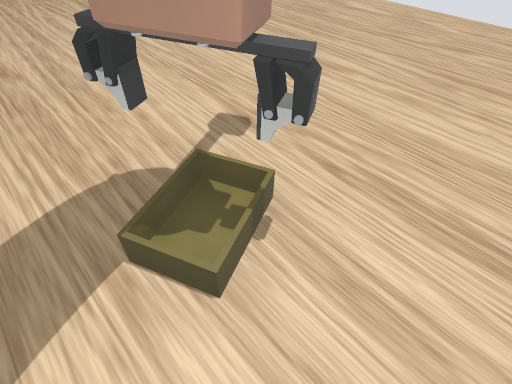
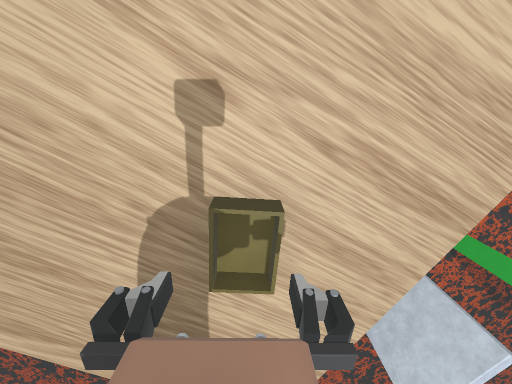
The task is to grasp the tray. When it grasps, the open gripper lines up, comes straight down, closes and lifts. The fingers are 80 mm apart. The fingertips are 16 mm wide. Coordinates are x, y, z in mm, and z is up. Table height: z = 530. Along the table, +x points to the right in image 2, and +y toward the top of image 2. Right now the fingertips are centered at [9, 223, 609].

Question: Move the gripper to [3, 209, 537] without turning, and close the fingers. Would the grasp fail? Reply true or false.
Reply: true

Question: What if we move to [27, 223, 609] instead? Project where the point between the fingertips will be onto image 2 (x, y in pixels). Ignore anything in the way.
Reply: [258, 281]

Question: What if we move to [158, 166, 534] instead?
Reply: [370, 269]

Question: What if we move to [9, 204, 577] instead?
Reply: [235, 272]

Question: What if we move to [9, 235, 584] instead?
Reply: [233, 246]

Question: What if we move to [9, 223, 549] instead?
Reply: [237, 234]

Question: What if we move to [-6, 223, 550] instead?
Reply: [220, 235]

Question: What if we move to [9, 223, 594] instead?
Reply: [233, 266]
